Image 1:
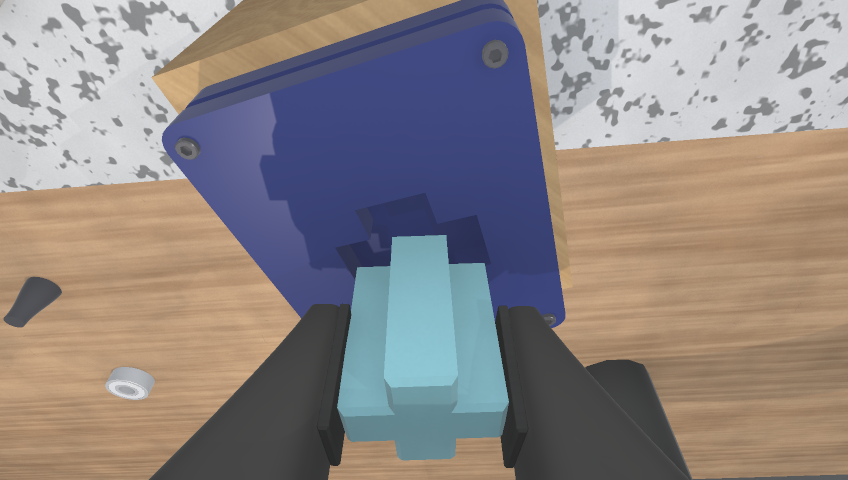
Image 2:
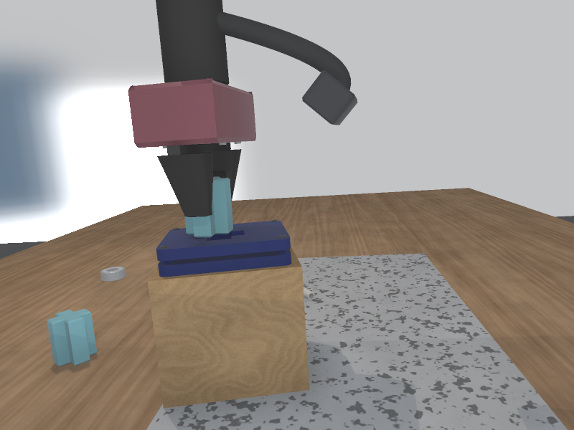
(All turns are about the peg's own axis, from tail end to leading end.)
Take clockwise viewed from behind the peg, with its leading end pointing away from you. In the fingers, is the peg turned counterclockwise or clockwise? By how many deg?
Counterclockwise, 2°
